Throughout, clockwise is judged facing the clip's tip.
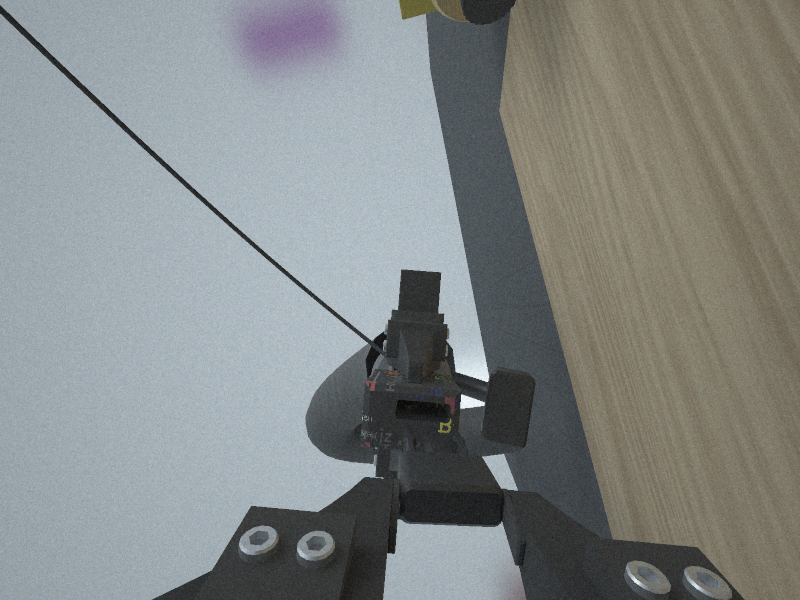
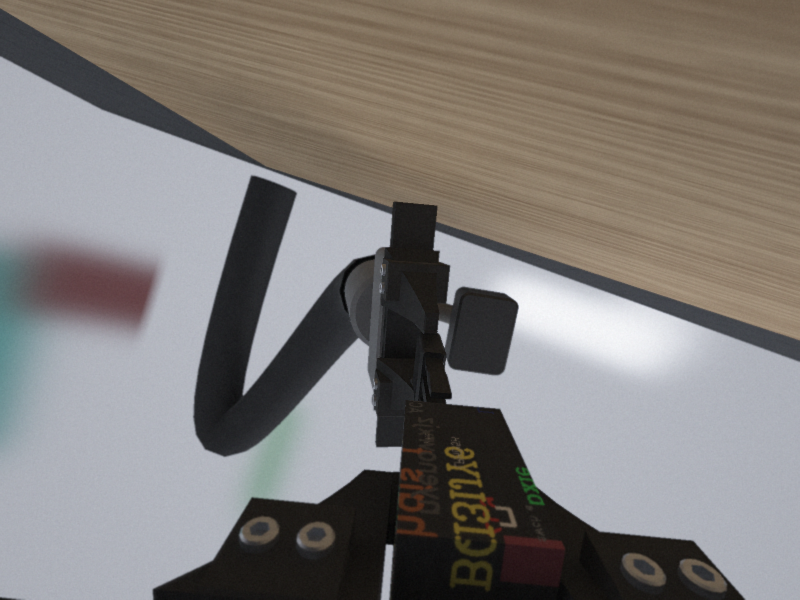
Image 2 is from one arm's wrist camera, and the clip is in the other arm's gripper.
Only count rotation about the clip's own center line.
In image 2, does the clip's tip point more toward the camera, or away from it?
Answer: Toward
